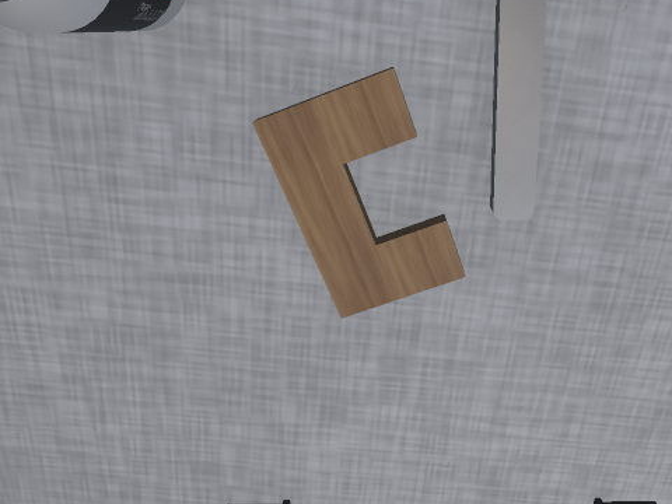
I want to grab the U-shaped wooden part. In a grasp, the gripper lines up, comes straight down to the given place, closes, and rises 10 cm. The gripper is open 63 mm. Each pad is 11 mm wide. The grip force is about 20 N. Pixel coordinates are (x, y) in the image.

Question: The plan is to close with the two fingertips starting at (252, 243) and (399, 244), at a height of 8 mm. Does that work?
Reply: No.
